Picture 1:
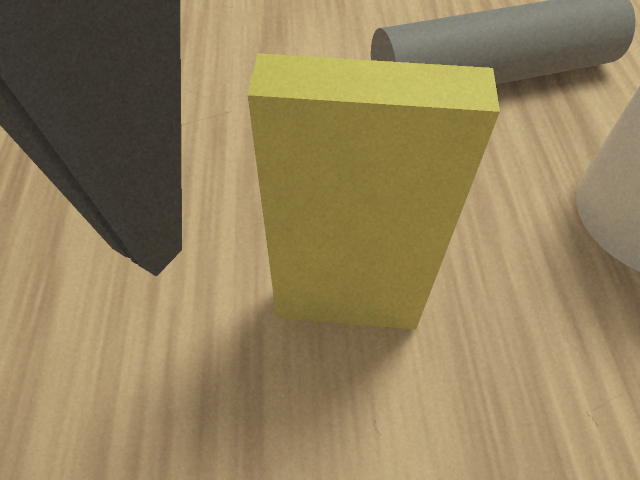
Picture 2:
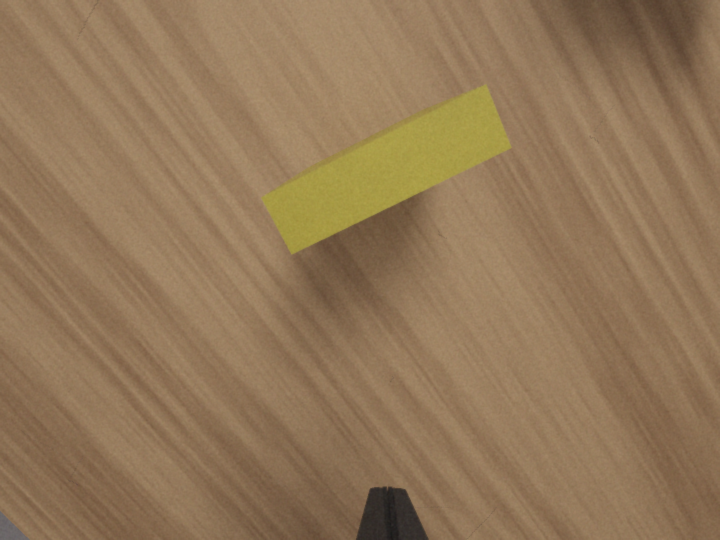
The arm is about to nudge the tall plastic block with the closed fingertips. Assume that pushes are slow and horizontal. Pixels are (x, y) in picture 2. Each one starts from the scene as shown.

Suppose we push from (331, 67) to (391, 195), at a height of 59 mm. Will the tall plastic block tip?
Yes

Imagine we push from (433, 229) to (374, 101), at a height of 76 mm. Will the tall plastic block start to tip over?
Yes
